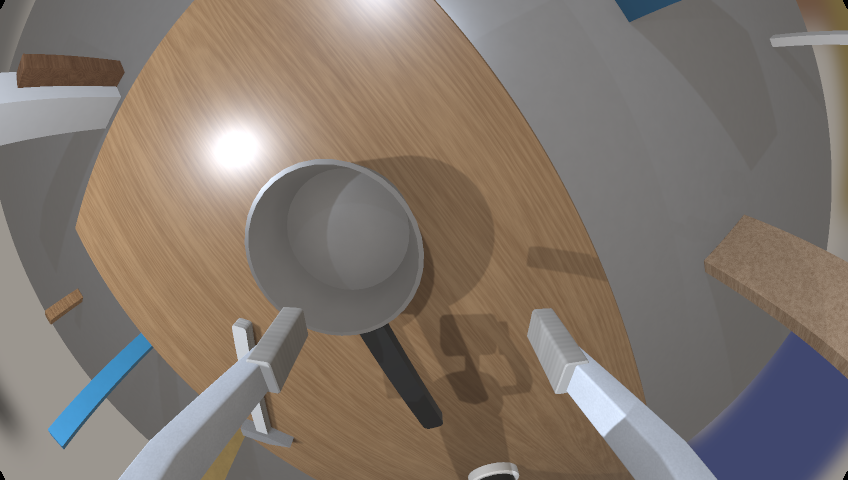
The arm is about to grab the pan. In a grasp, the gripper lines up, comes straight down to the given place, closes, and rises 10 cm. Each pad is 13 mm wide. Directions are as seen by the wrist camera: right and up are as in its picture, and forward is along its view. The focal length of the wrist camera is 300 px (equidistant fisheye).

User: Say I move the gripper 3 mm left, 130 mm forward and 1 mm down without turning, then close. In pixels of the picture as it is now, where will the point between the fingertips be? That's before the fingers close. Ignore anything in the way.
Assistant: (417, 284)

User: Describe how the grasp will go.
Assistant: It swings in the fingers, since they grip too far from its center of mass.

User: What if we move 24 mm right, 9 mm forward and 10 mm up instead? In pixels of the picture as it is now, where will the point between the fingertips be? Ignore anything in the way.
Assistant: (471, 300)

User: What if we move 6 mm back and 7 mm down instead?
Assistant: (417, 347)
